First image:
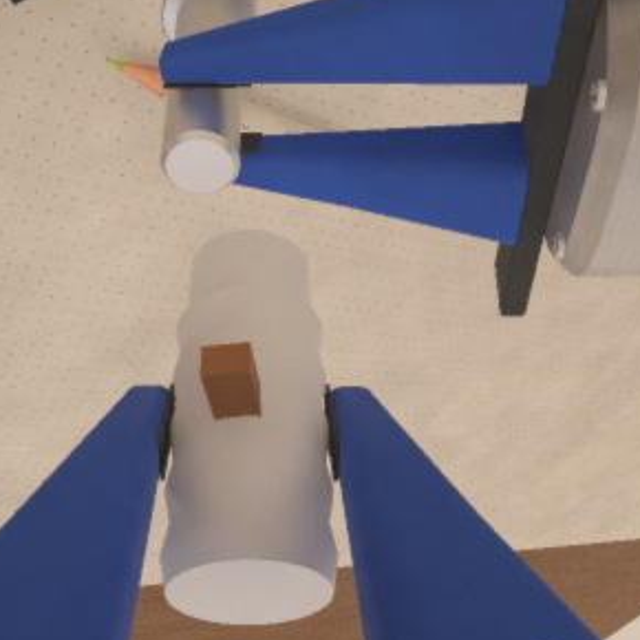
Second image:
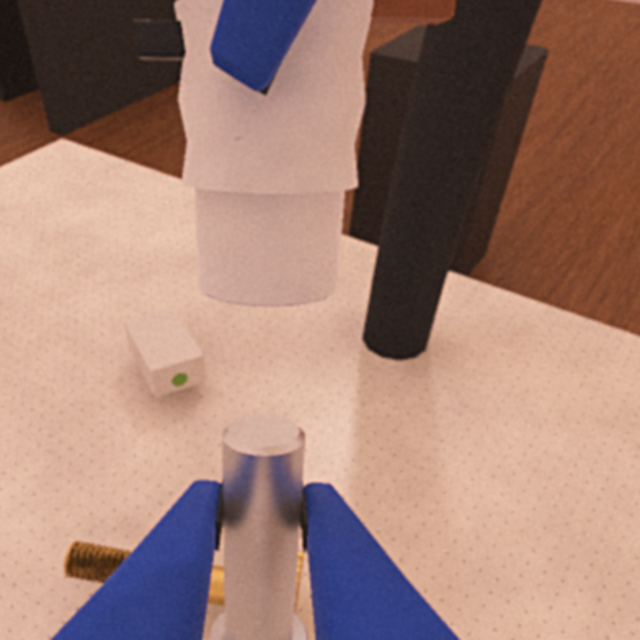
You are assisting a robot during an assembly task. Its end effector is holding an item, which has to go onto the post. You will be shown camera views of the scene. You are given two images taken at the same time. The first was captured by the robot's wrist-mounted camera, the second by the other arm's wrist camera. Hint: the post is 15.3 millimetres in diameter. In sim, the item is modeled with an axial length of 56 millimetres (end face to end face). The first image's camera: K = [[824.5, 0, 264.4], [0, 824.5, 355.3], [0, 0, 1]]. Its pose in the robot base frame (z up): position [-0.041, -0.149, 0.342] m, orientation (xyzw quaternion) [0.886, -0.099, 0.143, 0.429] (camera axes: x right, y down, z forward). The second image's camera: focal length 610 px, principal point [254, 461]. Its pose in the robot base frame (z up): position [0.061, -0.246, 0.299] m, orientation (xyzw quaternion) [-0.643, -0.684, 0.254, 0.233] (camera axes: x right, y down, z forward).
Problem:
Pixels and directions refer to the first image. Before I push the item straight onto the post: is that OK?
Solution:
Not yet. Move the item 9.7 mm left and 1.5 mm farther from the camera. Then guide it straight on.
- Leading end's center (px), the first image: [249, 271]
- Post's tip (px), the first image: [199, 167]
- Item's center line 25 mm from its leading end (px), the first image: [249, 392]
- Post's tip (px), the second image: [263, 429]
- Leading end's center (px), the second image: [267, 287]
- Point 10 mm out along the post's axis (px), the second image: [265, 378]
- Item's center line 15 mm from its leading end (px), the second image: [269, 173]
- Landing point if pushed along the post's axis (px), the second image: [262, 455]
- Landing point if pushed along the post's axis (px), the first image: [250, 163]
